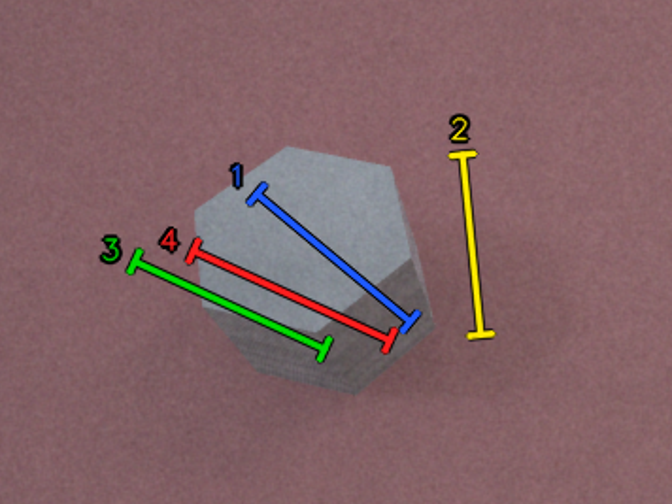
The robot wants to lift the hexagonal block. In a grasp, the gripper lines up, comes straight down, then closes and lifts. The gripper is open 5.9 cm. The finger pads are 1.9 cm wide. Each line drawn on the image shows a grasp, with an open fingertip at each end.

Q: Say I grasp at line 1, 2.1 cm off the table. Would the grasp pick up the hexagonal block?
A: Yes.
